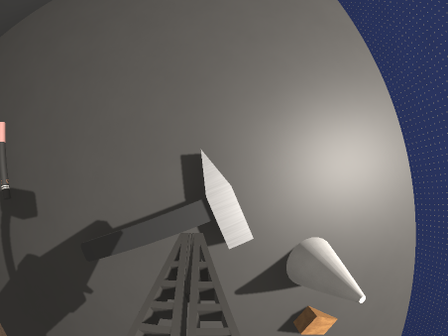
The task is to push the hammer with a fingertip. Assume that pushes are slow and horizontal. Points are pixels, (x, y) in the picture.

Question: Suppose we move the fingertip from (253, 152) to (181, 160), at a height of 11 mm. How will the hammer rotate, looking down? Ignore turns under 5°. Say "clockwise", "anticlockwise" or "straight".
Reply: anticlockwise
